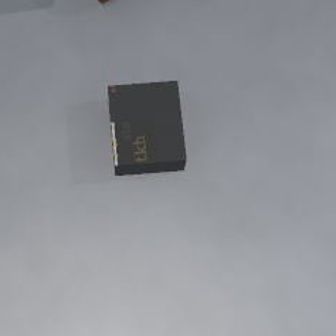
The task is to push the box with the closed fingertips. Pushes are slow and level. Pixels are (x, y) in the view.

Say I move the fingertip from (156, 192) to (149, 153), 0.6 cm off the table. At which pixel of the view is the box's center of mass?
(146, 128)

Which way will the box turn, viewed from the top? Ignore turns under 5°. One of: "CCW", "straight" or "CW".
straight
